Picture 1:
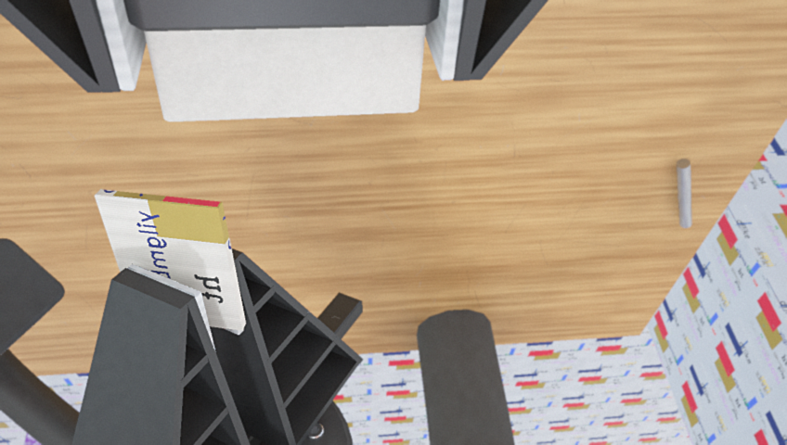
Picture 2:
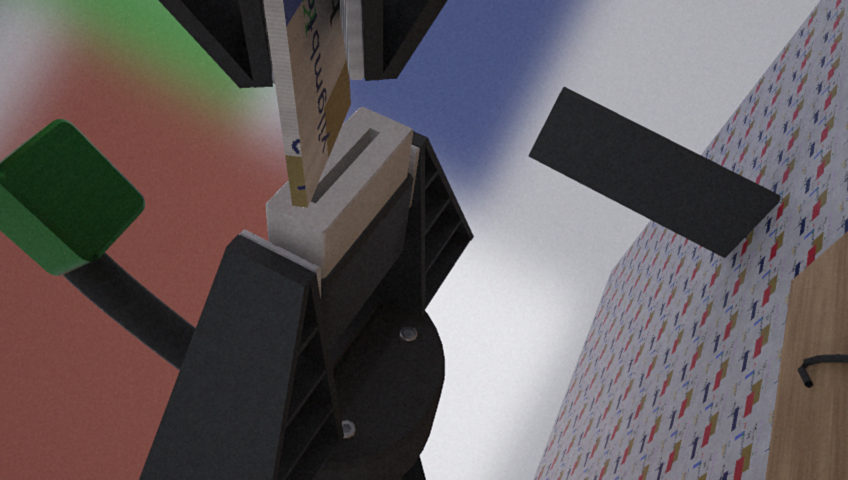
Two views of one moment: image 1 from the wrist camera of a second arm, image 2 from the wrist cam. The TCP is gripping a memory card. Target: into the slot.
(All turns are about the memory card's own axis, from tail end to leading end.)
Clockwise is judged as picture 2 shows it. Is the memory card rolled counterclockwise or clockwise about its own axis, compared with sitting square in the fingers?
Clockwise

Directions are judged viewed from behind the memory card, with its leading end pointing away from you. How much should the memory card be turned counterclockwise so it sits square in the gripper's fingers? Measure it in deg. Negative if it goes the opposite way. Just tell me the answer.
17.9

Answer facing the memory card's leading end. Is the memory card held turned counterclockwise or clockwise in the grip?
Counterclockwise
